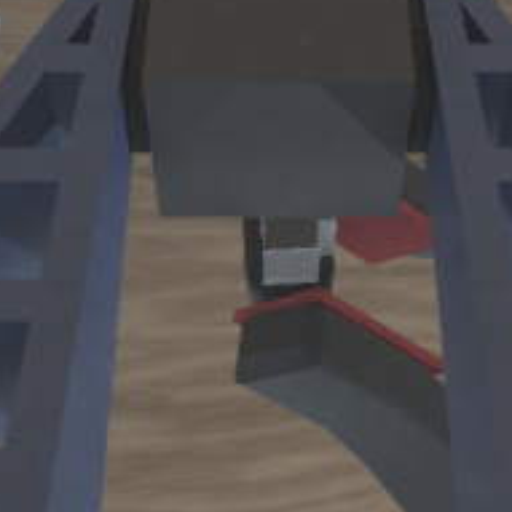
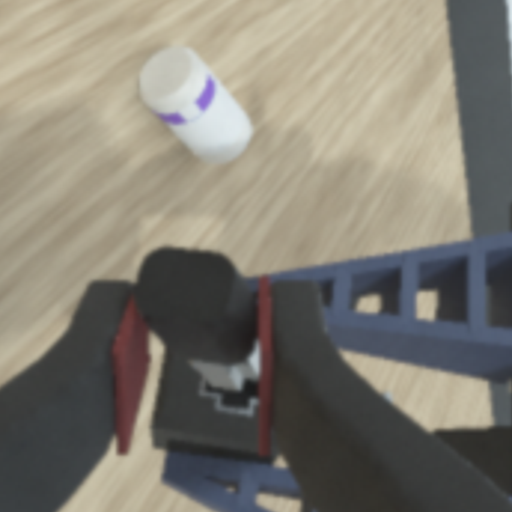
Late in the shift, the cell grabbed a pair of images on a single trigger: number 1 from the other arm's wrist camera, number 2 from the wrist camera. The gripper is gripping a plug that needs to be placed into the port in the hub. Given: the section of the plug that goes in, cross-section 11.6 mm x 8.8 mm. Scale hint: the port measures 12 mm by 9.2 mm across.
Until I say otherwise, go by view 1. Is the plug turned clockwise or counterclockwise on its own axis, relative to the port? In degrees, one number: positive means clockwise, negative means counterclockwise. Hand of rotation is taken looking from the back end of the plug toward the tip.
3.4
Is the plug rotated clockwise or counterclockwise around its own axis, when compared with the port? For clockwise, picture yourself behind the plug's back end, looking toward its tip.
Clockwise
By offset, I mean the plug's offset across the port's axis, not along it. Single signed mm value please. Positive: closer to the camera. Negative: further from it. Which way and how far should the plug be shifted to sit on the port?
2
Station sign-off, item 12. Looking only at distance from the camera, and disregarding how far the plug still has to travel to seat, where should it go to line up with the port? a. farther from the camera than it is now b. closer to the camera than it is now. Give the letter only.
b
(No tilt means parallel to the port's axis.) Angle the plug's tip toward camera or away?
away
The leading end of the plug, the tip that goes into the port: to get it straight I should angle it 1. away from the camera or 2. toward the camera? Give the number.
1
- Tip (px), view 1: (288, 201)
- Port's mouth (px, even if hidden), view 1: (288, 146)
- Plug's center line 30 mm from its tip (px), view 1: (287, 269)
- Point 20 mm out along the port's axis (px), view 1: (287, 243)
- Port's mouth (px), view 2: (238, 377)
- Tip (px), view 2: (232, 357)
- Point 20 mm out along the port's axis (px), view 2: (245, 347)
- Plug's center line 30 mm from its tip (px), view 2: (190, 294)
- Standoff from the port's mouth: 14 mm
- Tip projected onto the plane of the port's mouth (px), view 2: (229, 377)
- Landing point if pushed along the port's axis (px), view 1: (289, 132)
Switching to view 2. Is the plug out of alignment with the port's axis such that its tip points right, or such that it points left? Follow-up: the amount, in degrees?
Right, 14.5°
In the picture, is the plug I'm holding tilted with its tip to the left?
No
